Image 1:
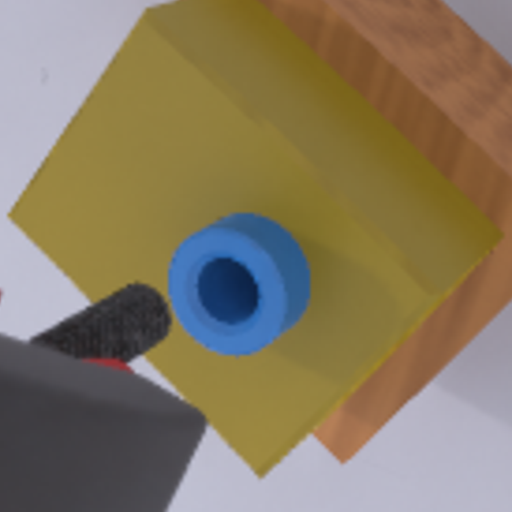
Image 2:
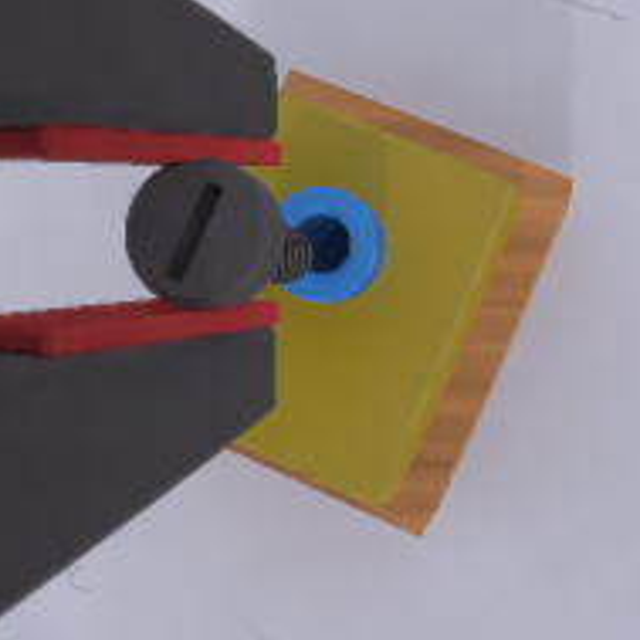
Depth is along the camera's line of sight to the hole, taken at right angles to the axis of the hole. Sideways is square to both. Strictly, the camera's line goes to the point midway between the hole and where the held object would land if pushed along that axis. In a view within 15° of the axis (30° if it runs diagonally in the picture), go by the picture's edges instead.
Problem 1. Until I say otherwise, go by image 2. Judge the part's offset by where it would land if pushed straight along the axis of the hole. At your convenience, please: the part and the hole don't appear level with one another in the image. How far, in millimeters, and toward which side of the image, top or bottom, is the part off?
Toward the bottom, 1.9 mm
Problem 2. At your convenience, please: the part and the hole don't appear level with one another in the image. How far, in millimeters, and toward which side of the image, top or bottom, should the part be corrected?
Toward the top, 1.9 mm
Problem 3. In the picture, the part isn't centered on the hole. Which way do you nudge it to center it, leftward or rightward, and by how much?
Rightward, 1.3 mm
